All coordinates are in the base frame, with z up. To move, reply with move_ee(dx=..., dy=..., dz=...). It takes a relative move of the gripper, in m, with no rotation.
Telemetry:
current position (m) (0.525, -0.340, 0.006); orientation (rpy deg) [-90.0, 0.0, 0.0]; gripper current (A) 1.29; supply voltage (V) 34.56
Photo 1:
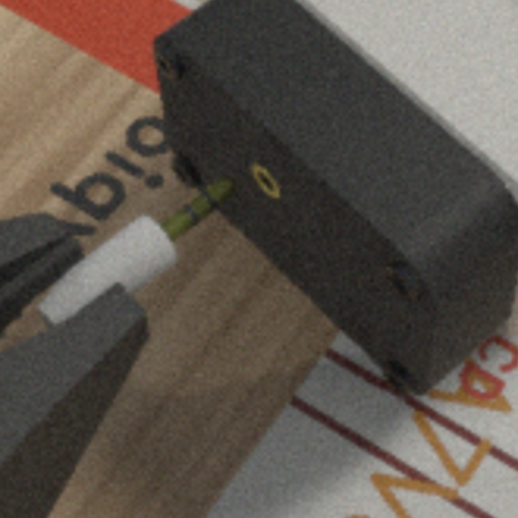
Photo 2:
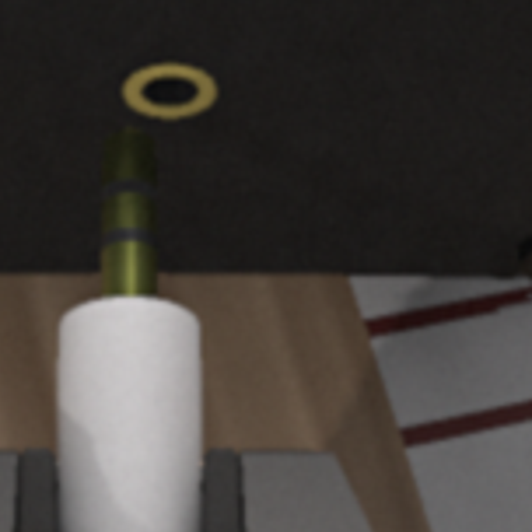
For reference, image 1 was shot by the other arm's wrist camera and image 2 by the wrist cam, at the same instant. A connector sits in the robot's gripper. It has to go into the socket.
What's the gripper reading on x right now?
0.525 m
